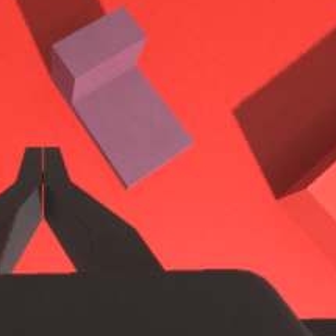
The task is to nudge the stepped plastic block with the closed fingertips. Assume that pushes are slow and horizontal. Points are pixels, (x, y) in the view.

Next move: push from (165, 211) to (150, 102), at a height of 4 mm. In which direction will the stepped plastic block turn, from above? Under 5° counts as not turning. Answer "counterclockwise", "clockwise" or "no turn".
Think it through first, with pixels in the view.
In the view, it goes mostly up.
The center of mass is at (107, 81). Projected to the push's height, it's at (105, 90).
The push's line passes right of the center of mass.
Pushing up, right of the center of mass, turns it counterclockwise.
Answer: counterclockwise
